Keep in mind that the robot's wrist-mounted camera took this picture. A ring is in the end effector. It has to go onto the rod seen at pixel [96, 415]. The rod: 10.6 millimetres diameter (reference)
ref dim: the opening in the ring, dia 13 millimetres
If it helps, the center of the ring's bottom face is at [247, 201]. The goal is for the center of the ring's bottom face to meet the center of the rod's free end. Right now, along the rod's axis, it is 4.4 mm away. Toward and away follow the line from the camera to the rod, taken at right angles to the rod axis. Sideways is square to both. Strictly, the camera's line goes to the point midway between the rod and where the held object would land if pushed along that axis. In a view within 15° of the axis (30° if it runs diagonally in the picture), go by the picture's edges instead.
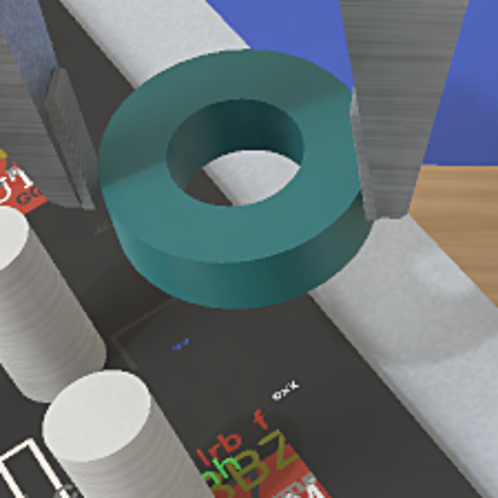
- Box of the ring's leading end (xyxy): [116, 101, 379, 310]
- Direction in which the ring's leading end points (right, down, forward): [-0.02, 0.53, 0.85]
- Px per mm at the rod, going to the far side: 7.7
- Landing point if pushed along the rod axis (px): [262, 231]
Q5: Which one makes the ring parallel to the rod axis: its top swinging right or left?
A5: Left
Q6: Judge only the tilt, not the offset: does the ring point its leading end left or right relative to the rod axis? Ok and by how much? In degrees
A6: Left, 6.4°
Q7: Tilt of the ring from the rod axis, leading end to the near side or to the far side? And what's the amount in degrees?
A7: Far side, 10.5°
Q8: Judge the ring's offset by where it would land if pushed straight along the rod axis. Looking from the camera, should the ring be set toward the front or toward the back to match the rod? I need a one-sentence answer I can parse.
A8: It should be set toward the front.
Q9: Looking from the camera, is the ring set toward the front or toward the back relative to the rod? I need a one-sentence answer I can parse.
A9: It is set toward the back.
